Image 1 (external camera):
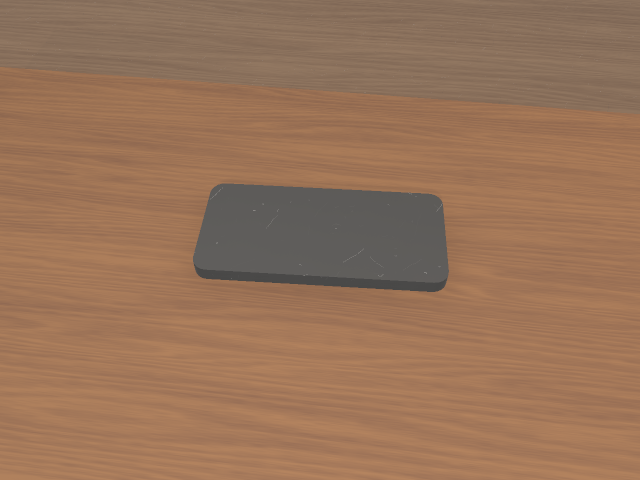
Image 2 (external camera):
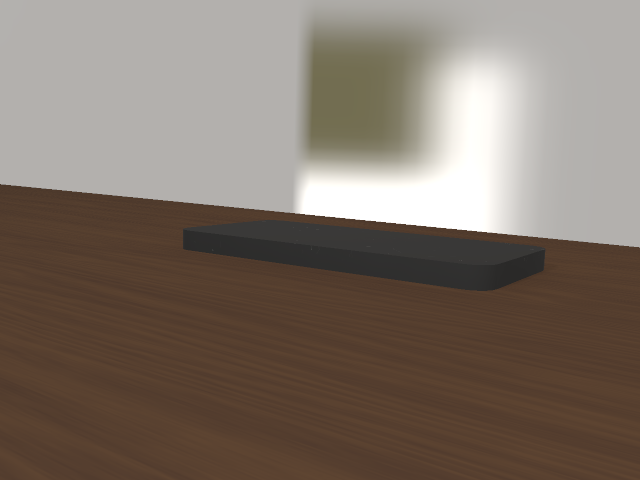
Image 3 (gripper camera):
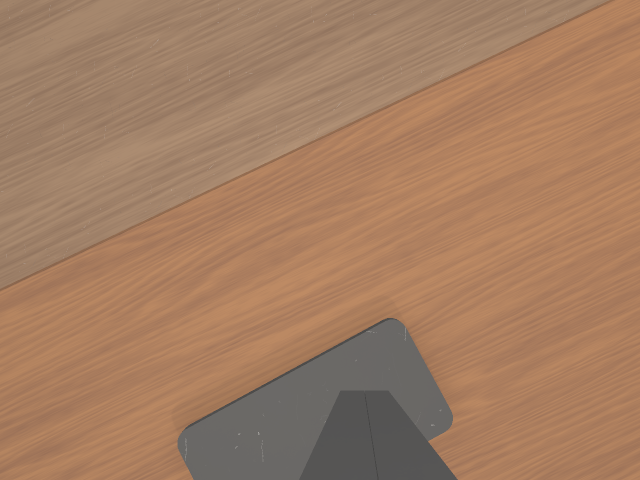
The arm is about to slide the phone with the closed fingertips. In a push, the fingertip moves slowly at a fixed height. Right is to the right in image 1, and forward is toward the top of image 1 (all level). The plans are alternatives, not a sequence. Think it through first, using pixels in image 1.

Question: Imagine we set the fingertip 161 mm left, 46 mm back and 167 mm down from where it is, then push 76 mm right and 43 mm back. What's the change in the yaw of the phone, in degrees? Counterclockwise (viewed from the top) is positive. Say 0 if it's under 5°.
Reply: Center of mass: (322, 234)
Path: (145, 237) to (259, 292)
Looking along the push, its line passes 58 mm right of the center of mass.
Pushing on the right turns it counterclockwise.
Answer: 25

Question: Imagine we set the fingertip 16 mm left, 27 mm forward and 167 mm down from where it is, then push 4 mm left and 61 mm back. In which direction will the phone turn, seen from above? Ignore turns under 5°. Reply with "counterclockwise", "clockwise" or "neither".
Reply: Center of mass: (322, 234)
Path: (367, 160) to (365, 223)
Looking along the push, its line passes 27 mm left of the center of mass.
Pushing on the left turns it clockwise.
Answer: clockwise

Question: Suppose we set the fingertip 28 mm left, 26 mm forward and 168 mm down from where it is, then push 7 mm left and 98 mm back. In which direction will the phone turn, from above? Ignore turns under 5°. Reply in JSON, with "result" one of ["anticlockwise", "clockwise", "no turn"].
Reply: Center of mass: (322, 234)
Path: (350, 162) to (344, 270)
Looking along the push, its line passes 15 mm left of the center of mass.
Pushing on the left turns it clockwise.
Answer: {"result": "clockwise"}

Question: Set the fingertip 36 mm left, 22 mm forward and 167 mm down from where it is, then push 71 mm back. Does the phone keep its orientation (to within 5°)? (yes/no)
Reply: Center of mass: (322, 234)
Path: (339, 165) to (341, 241)
Looking along the push, its line passes 12 mm left of the center of mass.
Pushing on the left turns it clockwise.
Answer: no

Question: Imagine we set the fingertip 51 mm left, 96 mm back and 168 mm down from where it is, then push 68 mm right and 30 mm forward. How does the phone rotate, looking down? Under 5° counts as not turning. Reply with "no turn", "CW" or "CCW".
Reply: Center of mass: (322, 234)
Path: (318, 303) to (429, 263)
Looking along the push, its line passes 48 mm right of the center of mass.
Pushing on the right turns it counterclockwise.
Answer: CCW

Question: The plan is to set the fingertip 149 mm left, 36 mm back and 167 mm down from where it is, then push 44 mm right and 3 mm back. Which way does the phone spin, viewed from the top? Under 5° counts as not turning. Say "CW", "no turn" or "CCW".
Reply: Center of mass: (322, 234)
Path: (166, 225) to (234, 228)
The line of the push goes through the center of mass.
That leaves almost no lever to turn it.
Answer: no turn
